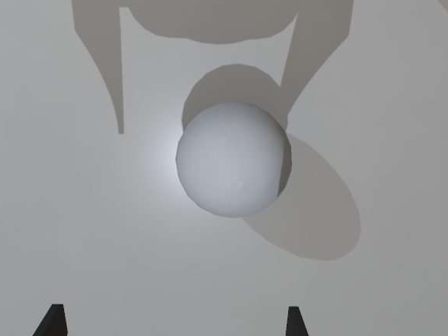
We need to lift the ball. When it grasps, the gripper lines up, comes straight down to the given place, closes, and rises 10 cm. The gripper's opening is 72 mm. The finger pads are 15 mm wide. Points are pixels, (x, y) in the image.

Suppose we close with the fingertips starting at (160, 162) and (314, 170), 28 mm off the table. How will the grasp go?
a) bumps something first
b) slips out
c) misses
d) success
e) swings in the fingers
d
